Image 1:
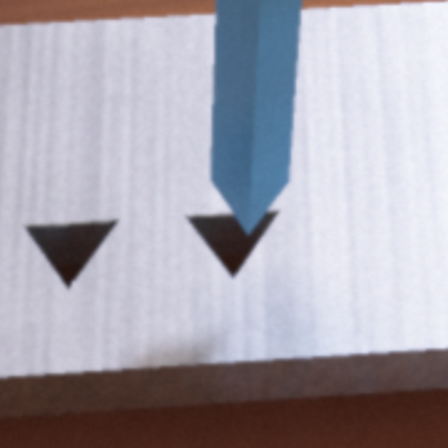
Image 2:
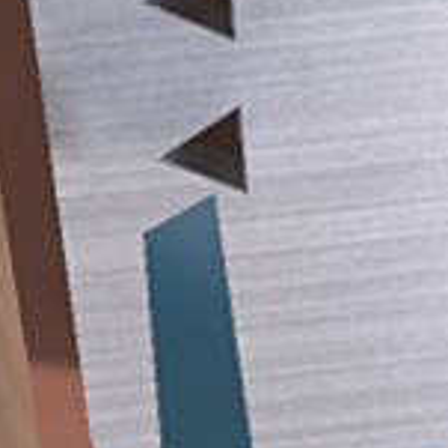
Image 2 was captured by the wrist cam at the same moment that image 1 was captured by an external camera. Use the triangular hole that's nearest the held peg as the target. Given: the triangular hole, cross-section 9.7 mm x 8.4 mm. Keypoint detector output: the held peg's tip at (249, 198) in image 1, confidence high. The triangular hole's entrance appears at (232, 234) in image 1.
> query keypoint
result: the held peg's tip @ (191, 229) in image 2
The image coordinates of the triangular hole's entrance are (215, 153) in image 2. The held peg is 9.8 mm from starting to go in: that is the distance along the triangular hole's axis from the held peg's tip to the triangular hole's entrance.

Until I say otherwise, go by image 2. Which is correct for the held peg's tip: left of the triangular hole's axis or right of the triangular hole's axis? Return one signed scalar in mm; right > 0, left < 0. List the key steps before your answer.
Tip at (191, 229), triangular hole at (215, 153)
Gap along the axis ≈ 9.8 mm
Pushed straight in, it lands at (185, 177)
Its miss has a component of 32.5 px left
Scale that way ≈ 10.11 px/mm
Offset = 32.5 / 10.11 = 3.2 mm
Answer: -3.2
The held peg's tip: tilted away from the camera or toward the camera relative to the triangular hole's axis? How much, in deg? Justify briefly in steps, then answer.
Tip at (191, 229)
20 mm back along its center line: (210, 374)
If it were straight, that would be at (207, 356)
The difference has a component of 19.2 px away from the camera
At about 9.85 px/mm, that's 19.2 / 9.85 = 1.9 mm
Its back end leans asin(1.9 / 20) = 5° that way, so its tip points toward the camera
Answer: 5 degrees toward
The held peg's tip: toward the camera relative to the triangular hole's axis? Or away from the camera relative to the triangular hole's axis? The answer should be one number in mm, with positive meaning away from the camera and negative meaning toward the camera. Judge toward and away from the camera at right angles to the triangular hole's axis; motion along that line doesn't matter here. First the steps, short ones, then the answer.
Image 2: tip at (191, 229), triangular hole at (215, 153)
Image 1: tip at (249, 198), triangular hole at (232, 234)
Let g be the gap along the axis, d the offset away from image 2's camera, and s the offset to the right in image 2
s ≈ -3.2 mm
In image 2 it looks 6.6 mm out along the axis: 0.49 g + 0.87 d + 0.02 s = 6.6
In image 1 it looks 3.4 mm out along the axis: 0.61 g - 0.03 d + 0.79 s = 3.4
Solving: g = 9.8 mm, d = 2.1 mm
Answer: 2.1
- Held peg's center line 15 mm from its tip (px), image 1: (254, 100)
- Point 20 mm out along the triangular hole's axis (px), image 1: (218, 110)
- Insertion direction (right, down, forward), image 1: [-0.02, 0.66, 0.75]
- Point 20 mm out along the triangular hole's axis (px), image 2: (232, 263)
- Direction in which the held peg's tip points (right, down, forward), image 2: [-0.11, -0.54, 0.84]
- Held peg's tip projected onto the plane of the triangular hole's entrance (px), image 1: (255, 257)
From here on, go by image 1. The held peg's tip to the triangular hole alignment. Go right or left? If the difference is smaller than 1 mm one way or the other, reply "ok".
Left
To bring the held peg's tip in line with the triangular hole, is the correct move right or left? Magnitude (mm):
2.1 mm left
